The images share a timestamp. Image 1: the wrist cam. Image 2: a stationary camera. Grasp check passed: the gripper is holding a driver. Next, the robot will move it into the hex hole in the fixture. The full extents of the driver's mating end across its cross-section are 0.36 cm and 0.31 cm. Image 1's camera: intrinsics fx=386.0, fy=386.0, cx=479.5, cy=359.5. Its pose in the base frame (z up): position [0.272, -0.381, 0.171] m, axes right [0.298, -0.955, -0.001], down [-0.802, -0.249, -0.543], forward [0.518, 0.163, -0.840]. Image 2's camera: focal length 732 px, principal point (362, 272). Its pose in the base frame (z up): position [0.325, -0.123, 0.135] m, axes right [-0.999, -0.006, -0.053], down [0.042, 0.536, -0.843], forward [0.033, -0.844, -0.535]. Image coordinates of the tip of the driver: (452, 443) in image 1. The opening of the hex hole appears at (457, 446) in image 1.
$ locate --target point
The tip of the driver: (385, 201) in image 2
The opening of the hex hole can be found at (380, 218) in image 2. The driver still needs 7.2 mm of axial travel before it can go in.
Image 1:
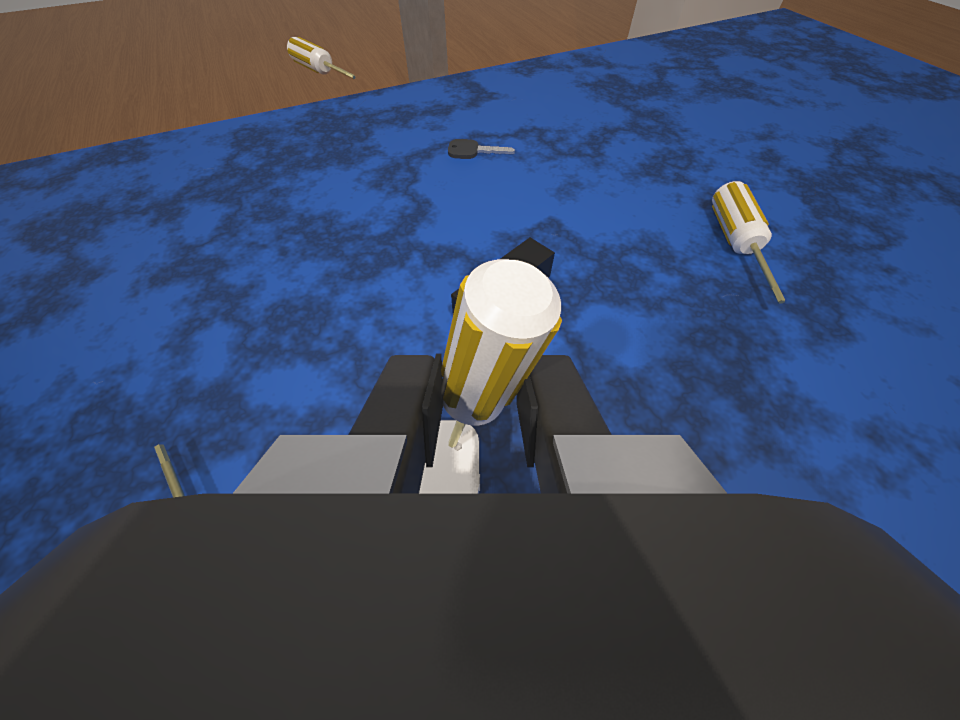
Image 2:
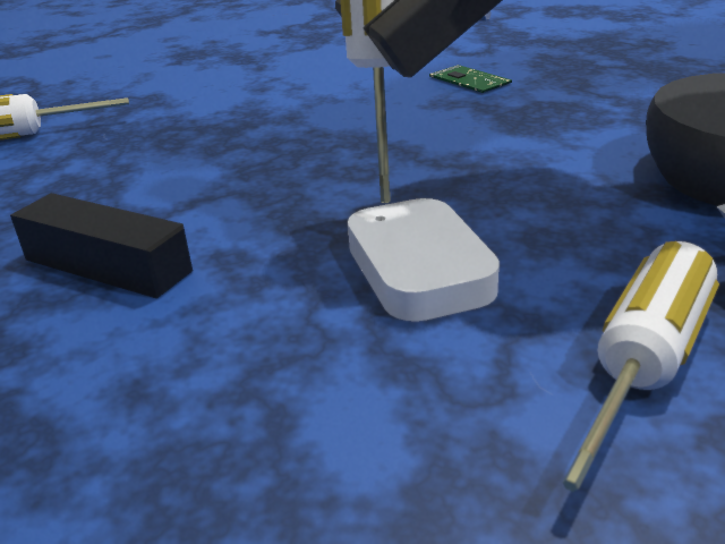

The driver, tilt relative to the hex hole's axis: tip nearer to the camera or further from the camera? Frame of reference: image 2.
Nearer
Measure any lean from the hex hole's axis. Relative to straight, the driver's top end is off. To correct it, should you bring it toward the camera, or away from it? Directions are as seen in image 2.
toward
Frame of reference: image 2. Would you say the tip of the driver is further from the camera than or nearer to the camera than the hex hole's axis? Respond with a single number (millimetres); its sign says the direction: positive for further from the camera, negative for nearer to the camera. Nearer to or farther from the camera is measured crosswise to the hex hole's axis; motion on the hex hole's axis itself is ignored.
-1
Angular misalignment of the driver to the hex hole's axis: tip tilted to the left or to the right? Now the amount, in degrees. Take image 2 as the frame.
Right, 0.7°
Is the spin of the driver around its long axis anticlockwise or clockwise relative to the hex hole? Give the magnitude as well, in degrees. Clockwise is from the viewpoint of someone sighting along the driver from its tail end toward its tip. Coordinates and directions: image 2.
Hard to tell from this view: somewhere between 20.0° clockwise and 9.0° anticlockwise. A closer look or another angle would help.
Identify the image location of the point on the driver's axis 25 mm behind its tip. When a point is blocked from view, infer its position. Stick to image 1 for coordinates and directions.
(461, 422)
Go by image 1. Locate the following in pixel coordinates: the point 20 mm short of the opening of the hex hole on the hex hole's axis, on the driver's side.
(455, 428)
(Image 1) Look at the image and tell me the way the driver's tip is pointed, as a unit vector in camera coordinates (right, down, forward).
[-0.19, 0.49, 0.85]
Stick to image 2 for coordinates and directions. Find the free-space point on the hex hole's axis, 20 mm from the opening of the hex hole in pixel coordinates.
(377, 166)
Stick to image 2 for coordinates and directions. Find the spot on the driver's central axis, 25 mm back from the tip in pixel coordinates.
(381, 130)
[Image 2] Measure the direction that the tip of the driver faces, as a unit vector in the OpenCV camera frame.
[0.06, 0.93, 0.36]
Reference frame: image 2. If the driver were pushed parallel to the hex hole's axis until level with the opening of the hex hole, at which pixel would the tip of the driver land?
(386, 219)
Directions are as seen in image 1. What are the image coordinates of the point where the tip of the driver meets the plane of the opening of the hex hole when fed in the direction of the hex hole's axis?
(453, 449)
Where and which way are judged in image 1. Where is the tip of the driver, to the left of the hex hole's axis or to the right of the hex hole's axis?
Left
